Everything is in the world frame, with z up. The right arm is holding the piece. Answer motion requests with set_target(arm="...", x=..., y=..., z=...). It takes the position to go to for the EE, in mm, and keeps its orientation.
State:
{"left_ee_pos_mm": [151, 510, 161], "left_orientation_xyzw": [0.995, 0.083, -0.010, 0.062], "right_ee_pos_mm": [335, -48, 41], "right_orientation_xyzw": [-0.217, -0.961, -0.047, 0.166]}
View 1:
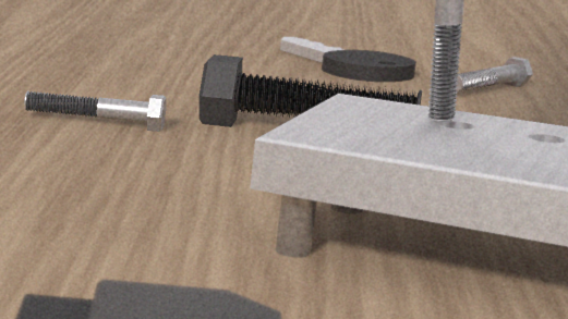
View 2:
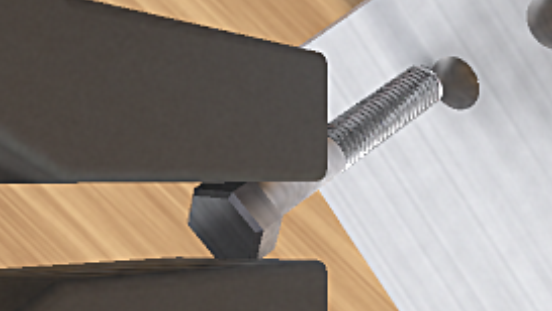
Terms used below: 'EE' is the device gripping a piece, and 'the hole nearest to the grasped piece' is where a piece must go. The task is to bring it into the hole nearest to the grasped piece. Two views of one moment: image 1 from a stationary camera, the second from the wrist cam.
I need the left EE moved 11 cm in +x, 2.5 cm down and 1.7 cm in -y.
set_target(arm="left", x=261, y=493, z=136)

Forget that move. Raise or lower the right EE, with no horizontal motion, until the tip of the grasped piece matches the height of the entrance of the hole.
set_target(arm="right", x=335, y=-48, z=41)
